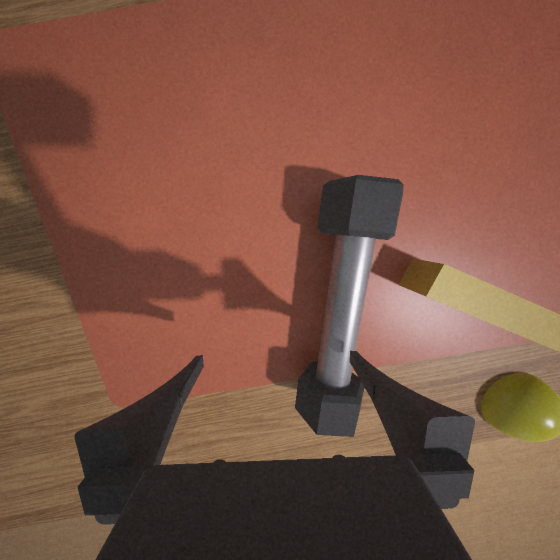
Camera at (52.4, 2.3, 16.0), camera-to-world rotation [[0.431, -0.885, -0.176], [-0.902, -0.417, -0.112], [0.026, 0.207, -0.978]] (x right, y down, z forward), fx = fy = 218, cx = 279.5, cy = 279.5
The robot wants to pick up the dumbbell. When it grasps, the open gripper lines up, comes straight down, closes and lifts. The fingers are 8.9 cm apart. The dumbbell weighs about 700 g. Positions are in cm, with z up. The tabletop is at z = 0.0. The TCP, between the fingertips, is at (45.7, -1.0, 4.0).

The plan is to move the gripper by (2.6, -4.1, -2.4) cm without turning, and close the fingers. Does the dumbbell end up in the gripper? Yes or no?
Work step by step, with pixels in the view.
Open fingertips: (282, 333) and (405, 329)
Their height above the table: 1.6 cm
Way in: clear.
The fingers overlap it by 1.7 cm from their tips.
Width at the pads: 2.4 cm
Once gripped, the pads press on it head-on.
Weight: about 700 g
Center of mass: (343, 311), 1.7 cm horizontally from the middle of where it's gripped
The pads can hold that.
Answer: Yes

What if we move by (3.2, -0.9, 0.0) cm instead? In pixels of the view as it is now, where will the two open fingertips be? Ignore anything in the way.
(239, 321) and (389, 317)
